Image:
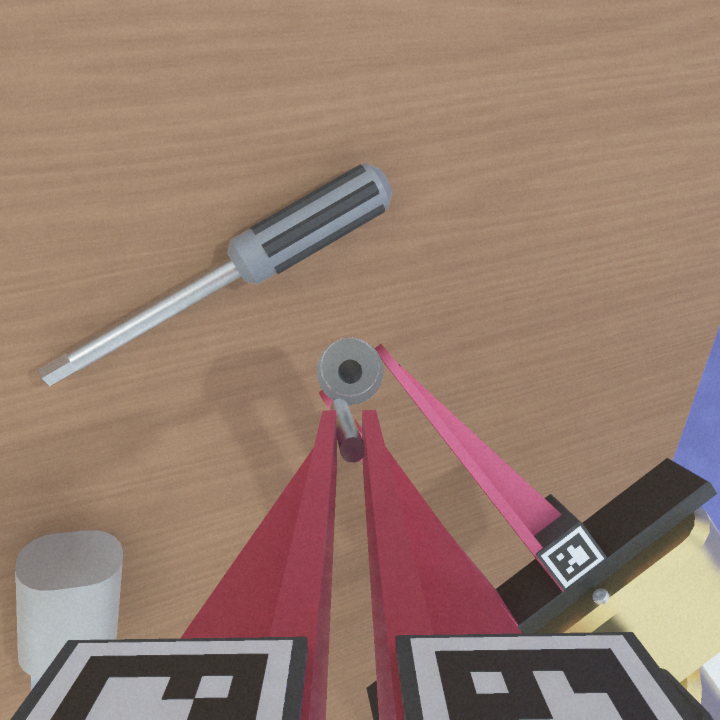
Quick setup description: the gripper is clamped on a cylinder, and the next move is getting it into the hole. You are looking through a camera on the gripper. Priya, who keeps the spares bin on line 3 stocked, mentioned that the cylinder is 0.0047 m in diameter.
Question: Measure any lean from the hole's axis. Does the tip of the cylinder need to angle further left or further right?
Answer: Further right
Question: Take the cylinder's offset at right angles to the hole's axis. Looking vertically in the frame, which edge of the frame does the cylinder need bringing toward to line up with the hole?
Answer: The top edge
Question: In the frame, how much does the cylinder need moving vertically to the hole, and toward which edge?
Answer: 9.2 mm, toward the top edge
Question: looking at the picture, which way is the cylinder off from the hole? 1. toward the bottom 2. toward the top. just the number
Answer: 1
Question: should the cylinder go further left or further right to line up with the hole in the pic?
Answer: further right
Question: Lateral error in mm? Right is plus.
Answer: -2.9 mm
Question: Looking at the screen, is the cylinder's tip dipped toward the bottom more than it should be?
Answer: No
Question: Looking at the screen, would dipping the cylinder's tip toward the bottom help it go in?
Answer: Yes
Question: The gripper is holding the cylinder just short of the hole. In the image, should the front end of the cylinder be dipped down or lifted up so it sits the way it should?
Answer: down
